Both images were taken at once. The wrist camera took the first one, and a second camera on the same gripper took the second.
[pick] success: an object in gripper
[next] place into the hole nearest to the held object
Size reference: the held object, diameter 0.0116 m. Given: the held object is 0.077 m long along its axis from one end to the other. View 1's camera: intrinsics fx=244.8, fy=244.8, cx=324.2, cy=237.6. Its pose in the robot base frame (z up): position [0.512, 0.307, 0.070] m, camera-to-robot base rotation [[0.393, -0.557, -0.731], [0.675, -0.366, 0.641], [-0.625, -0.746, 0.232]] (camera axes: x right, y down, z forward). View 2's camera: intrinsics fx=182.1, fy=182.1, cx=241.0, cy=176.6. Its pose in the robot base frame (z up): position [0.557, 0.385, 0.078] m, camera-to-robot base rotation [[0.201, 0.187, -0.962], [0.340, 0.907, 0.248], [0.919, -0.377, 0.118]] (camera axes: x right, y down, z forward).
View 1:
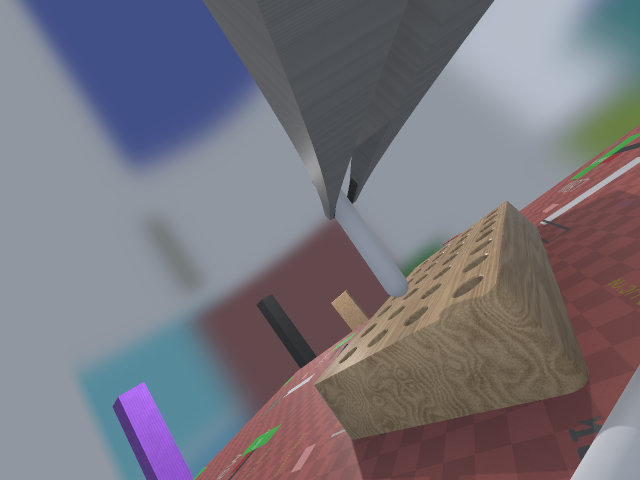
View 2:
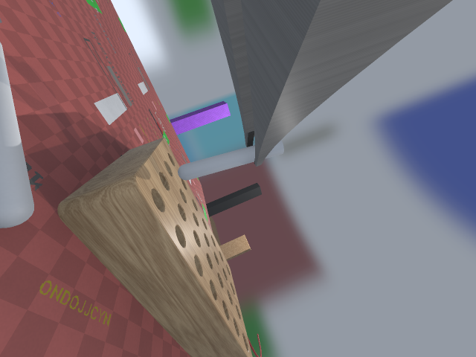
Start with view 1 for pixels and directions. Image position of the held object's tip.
(403, 295)
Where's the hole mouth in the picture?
(415, 315)
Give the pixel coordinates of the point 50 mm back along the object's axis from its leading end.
(347, 215)
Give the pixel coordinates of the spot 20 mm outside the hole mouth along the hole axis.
(388, 283)
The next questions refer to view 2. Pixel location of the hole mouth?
(164, 180)
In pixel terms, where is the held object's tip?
(178, 174)
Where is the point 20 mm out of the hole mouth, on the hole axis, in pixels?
(190, 170)
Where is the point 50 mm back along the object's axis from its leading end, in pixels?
(245, 155)
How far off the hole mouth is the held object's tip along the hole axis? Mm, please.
11.5 mm
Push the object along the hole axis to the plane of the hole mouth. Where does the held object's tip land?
(162, 180)
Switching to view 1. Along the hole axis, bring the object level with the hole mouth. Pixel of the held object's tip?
(420, 314)
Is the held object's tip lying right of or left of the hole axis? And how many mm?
right, 1.9 mm
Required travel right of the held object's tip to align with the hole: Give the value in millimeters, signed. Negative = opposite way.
-1.9
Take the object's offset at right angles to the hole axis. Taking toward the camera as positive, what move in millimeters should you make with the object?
-3.3 mm
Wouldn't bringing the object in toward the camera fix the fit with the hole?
No
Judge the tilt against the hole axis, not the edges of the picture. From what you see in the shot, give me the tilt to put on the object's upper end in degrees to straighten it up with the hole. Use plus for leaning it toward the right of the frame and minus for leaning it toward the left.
-6°
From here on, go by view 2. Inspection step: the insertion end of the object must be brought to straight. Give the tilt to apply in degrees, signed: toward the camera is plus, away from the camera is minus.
3°
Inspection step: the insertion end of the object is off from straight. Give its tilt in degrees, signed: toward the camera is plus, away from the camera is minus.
-3°
